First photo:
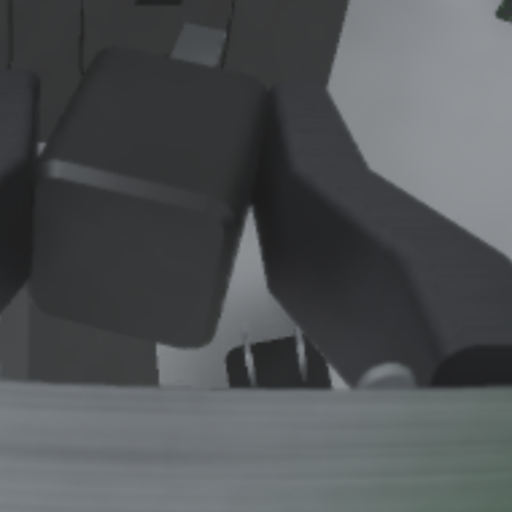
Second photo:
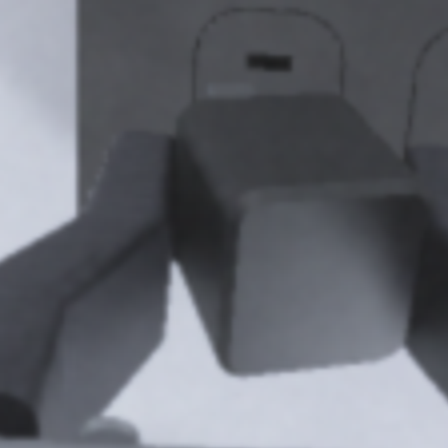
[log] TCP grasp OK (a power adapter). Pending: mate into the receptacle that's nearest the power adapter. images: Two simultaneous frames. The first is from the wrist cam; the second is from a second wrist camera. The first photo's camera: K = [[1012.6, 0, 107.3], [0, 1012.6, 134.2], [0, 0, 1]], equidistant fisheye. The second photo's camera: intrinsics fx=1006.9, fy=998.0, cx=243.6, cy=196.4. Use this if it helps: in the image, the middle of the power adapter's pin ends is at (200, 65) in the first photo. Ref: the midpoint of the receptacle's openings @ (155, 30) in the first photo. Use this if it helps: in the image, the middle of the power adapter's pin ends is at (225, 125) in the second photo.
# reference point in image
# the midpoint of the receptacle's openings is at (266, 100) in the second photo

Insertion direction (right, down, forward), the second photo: [0.05, -0.38, 0.92]
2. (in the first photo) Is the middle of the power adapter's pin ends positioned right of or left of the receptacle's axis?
Right
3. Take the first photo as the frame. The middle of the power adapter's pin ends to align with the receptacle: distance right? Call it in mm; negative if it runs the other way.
-6.0
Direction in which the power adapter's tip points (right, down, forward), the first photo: [0.27, -0.57, 0.77]
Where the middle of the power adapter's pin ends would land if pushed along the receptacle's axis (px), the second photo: (229, 105)
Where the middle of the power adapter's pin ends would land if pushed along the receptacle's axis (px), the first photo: (192, 25)
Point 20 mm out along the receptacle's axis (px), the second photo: (261, 141)
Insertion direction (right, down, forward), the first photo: [-0.05, -0.68, 0.73]
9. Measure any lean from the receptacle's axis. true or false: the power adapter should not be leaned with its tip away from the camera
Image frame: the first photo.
true
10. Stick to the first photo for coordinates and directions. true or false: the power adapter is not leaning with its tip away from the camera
false
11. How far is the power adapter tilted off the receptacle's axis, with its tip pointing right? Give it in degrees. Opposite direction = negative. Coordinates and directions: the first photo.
17
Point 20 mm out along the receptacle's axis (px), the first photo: (167, 114)
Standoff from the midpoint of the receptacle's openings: 10.3 mm
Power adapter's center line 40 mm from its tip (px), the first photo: (134, 236)
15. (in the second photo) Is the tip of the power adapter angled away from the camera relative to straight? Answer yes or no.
no
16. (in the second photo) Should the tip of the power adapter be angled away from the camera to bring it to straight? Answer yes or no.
yes
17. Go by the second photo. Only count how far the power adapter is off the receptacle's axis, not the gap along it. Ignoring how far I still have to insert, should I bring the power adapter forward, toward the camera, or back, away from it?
I should bring it forward.
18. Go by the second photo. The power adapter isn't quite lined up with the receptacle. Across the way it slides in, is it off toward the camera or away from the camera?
away
